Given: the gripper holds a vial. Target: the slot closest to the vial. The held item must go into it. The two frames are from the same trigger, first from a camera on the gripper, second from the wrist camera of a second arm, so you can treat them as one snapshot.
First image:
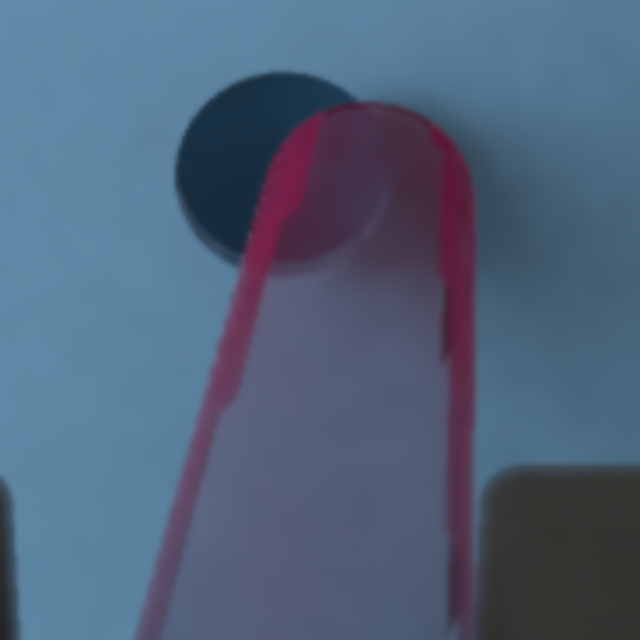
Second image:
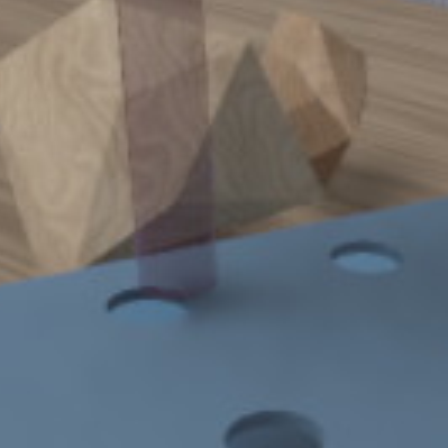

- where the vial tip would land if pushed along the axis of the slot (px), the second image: (178, 298)
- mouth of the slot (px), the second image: (148, 305)
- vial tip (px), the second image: (179, 284)
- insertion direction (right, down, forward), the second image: [-0.08, 0.96, 0.26]
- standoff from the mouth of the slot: 2.2 mm
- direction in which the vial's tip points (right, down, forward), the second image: [0.00, 0.95, 0.31]
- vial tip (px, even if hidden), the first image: (370, 197)
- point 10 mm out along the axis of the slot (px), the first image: (284, 243)
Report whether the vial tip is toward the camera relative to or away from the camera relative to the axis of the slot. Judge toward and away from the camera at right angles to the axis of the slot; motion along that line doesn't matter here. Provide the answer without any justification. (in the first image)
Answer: away
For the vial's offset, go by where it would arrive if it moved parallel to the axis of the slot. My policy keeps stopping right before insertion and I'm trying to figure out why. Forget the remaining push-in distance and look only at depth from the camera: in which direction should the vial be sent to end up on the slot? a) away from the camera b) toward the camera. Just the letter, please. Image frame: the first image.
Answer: b
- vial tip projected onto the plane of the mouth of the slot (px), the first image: (368, 183)
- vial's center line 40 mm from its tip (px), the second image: (160, 13)
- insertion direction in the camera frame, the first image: [0.00, -0.38, 0.92]
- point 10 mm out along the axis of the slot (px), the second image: (149, 239)
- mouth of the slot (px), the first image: (283, 176)
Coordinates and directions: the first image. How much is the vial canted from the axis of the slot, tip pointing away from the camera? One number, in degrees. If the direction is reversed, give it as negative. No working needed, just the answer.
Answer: +0.6
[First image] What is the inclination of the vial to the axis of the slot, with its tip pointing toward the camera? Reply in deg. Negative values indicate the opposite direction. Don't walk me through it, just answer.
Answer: -0.6
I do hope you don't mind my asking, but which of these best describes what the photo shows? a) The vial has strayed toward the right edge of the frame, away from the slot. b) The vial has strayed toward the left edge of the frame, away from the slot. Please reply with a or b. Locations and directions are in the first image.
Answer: a
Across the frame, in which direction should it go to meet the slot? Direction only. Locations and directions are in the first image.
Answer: left
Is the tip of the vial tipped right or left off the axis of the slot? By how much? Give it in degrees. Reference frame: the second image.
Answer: right, 4.7 degrees
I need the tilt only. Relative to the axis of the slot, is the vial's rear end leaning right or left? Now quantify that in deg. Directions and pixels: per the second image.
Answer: left, 4.7 degrees
